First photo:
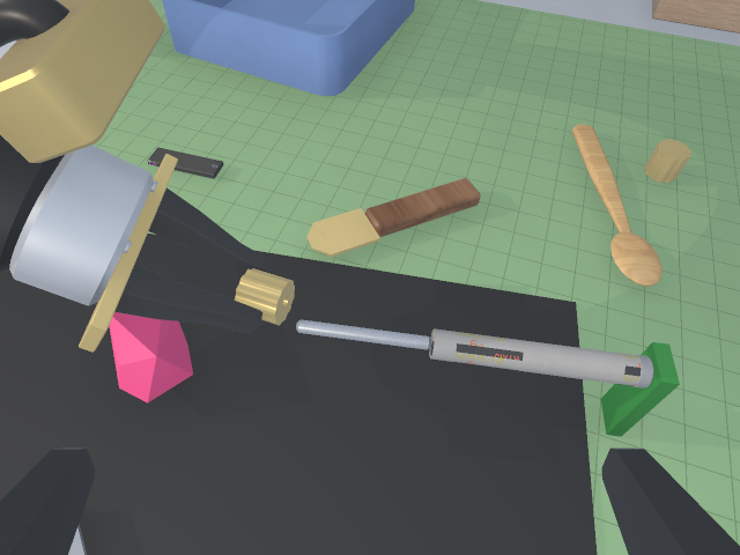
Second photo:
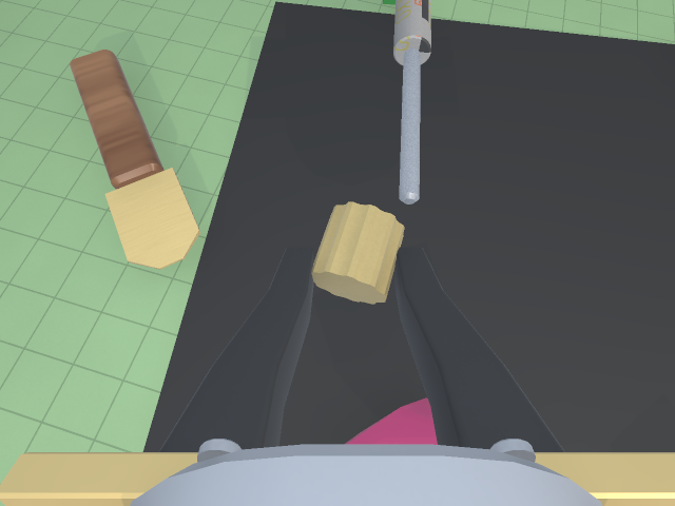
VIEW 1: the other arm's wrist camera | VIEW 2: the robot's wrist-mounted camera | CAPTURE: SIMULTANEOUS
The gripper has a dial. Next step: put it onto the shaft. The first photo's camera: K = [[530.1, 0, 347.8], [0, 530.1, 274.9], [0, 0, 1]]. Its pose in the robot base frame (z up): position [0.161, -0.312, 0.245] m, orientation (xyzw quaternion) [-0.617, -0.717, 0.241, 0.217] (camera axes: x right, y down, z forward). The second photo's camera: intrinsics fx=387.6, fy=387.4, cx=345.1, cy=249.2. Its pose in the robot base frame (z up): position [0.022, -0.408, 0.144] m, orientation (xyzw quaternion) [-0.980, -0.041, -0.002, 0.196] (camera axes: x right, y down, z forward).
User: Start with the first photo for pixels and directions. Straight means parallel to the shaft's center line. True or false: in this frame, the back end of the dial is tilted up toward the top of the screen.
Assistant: True
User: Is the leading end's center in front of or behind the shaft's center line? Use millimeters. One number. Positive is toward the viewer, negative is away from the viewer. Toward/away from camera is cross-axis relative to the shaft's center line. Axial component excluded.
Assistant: -6.6
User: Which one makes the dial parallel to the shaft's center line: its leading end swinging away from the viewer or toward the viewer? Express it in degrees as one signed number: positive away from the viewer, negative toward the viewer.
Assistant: 7.3
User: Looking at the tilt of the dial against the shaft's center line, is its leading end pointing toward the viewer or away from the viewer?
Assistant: toward
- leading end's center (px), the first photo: [285, 302]
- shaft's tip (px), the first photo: [296, 325]
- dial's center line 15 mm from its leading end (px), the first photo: [255, 293]
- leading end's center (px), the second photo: [367, 223]
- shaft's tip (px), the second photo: [409, 201]
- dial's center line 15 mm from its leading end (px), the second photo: [352, 270]
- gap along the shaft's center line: 7.8 mm
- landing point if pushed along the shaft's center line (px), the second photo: [369, 199]
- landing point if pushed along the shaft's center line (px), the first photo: [302, 305]
